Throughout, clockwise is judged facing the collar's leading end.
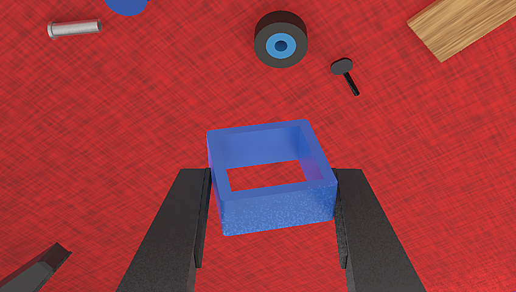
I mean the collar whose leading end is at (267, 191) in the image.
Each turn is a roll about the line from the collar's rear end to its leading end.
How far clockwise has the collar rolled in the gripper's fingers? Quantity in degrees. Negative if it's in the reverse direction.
12.5
